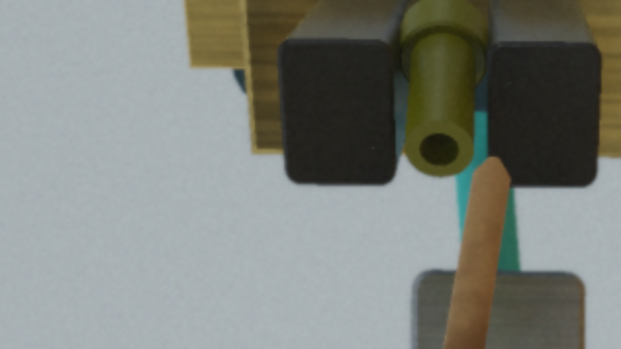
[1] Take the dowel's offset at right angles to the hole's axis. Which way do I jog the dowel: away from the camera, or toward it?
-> away
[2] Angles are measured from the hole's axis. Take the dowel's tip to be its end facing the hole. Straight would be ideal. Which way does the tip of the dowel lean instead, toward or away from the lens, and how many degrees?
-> Toward the lens, 8.2°
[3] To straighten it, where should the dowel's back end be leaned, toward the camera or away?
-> It should be leaned toward the camera.
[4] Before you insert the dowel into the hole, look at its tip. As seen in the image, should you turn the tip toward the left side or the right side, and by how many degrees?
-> The left side, 6.3 degrees
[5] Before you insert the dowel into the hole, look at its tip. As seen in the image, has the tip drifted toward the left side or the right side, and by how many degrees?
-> The right side, 6.3 degrees
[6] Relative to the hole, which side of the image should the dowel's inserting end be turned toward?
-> Left
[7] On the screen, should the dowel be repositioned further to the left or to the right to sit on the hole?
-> It should be repositioned further to the left.
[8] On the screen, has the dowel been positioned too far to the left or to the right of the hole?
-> It has been positioned too far to the right.
